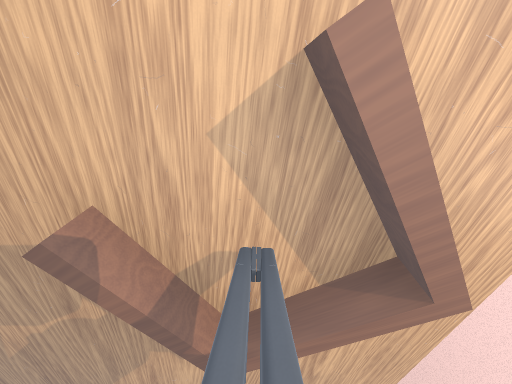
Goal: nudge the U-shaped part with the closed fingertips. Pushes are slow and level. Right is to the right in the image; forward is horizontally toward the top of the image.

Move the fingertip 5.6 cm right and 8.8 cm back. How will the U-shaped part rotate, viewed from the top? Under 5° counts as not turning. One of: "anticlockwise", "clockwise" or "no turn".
no turn

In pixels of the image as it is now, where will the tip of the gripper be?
[329, 338]

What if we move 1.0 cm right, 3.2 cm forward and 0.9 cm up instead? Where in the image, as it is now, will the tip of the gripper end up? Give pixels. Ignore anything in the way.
[278, 214]
